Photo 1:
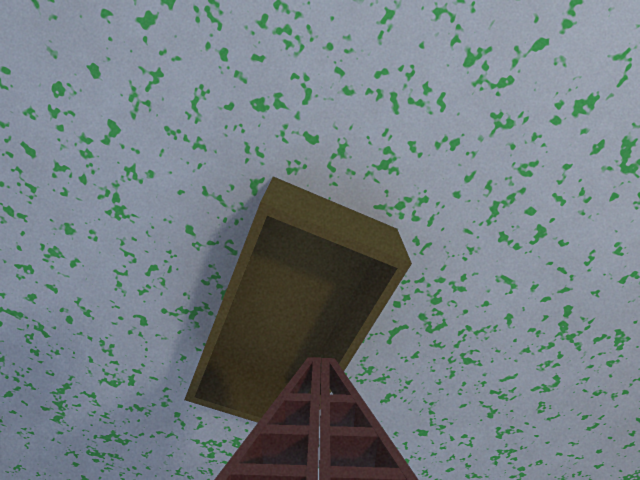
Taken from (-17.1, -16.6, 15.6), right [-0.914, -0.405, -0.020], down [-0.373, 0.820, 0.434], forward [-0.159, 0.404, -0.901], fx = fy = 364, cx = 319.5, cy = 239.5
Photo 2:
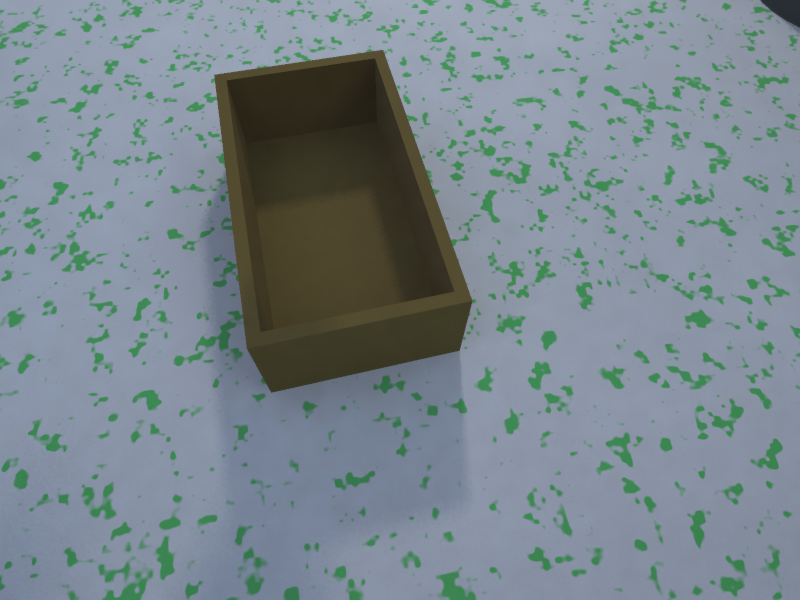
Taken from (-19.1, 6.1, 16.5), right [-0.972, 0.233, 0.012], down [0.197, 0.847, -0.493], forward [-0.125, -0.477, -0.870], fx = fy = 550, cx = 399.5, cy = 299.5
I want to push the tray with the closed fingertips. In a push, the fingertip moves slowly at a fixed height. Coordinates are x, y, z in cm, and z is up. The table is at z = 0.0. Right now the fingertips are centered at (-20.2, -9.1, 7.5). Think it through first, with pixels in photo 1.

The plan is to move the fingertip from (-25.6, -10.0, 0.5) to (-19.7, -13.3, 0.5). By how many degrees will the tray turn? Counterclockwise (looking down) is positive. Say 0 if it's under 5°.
Center of mass: (289, 310)
Path: (432, 282) to (352, 172)
Looking along the push, its line passes 6.2 cm right of the center of mass.
Pushing on the right turns it counterclockwise.
Answer: 31
